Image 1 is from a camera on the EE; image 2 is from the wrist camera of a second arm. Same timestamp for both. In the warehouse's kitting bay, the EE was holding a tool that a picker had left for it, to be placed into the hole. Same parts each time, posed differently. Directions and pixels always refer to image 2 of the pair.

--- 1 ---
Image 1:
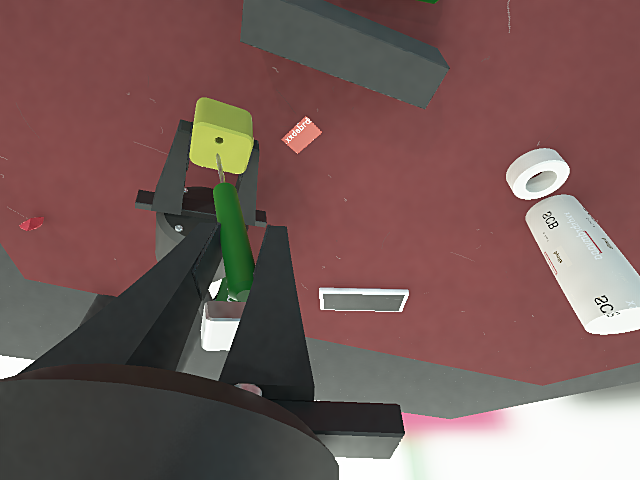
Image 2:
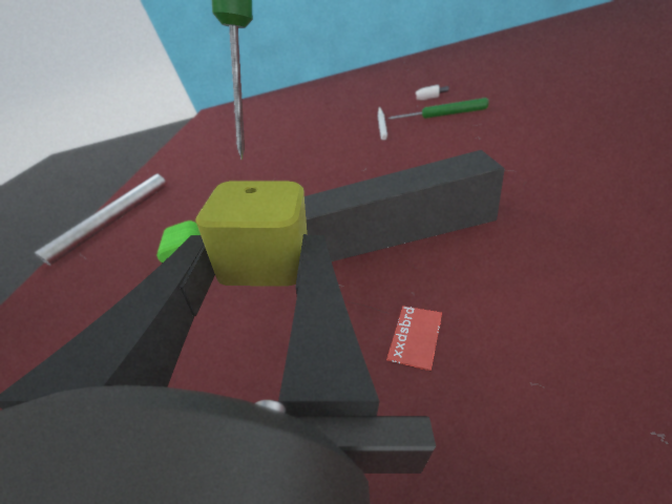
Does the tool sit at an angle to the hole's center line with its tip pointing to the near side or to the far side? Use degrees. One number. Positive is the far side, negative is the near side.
-9
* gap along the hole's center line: 10.8 mm

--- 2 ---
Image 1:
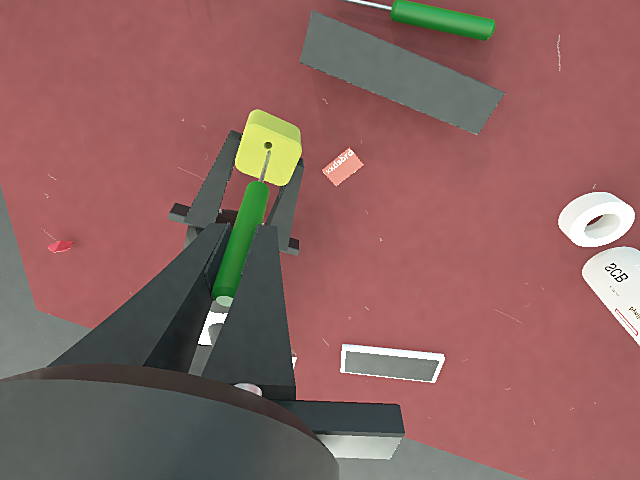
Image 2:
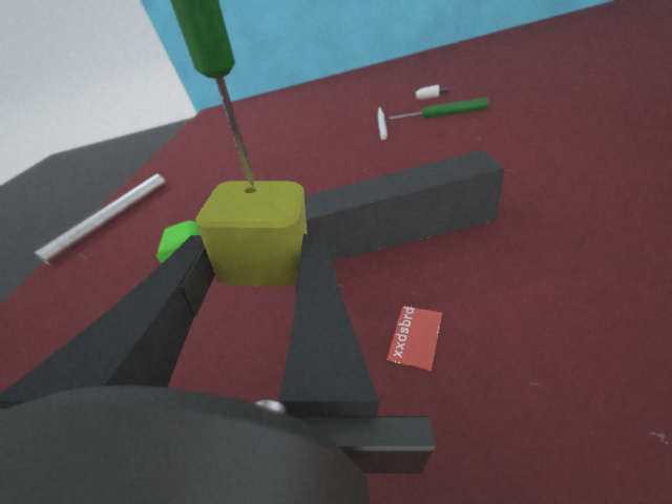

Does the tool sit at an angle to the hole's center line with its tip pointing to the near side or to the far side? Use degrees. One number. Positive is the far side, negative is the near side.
7

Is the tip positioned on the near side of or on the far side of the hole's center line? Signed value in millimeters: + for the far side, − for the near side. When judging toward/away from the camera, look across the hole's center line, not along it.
-1.6
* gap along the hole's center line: 1.6 mm
